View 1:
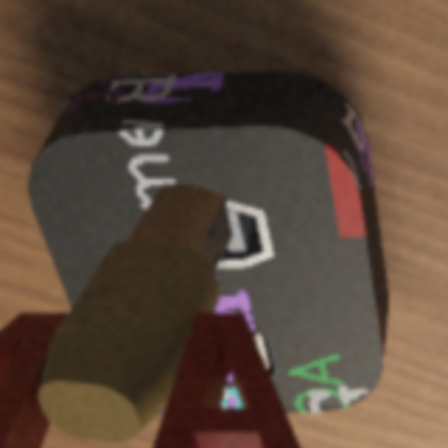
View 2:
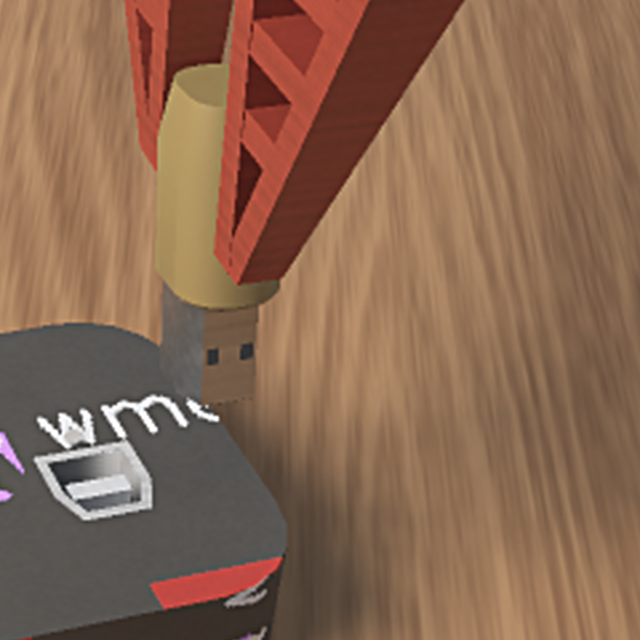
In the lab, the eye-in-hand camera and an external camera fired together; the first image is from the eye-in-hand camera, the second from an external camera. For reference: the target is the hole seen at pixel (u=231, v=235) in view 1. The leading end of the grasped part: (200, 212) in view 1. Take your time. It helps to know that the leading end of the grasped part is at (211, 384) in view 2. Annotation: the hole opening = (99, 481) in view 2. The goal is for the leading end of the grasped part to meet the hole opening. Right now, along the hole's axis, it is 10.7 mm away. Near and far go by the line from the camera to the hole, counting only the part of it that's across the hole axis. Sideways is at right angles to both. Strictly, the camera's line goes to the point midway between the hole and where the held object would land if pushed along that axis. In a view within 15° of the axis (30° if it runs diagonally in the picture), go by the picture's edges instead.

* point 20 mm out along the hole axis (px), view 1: (203, 334)
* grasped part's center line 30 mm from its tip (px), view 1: (101, 391)
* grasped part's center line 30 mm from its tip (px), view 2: (222, 112)
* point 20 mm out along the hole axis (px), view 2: (116, 326)
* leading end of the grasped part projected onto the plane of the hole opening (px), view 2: (200, 464)
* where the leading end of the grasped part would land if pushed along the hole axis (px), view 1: (216, 163)
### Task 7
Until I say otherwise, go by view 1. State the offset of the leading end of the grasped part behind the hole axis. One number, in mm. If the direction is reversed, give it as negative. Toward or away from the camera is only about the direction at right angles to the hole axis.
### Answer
-10.1
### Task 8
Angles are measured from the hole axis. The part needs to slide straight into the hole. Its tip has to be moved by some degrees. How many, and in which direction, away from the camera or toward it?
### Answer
4 degrees, away from the camera.
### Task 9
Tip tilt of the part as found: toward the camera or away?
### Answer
As found, the tip is tilted 4° toward the camera.
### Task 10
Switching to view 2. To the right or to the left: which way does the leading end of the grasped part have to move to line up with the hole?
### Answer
left
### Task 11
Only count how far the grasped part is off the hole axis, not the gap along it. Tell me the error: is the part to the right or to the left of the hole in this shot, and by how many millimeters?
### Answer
To the right, 9.7 millimeters
